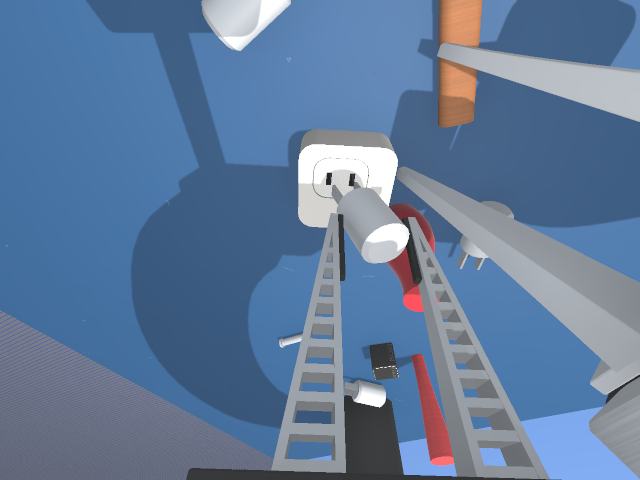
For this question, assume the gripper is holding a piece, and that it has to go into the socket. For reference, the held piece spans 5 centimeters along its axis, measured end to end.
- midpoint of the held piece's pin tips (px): (343, 188)
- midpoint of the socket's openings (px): (340, 179)
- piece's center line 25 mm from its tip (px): (363, 214)
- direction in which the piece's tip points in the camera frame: [-0.32, -0.62, 0.71]
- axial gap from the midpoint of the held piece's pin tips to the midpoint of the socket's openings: 5 mm
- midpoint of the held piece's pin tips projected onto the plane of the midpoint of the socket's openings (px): (343, 184)

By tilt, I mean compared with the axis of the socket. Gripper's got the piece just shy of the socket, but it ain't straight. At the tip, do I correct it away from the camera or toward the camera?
Away

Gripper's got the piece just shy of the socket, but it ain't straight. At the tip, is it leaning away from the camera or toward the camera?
Toward

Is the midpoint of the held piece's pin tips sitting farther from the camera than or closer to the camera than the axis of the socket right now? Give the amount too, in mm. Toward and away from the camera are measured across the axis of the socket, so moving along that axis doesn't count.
3 mm farther

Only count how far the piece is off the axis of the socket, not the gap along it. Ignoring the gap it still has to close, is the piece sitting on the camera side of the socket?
No

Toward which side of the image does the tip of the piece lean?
Left

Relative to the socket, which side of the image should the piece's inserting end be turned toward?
Right

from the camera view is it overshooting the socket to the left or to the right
to the right
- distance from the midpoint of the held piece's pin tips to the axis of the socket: 3 mm
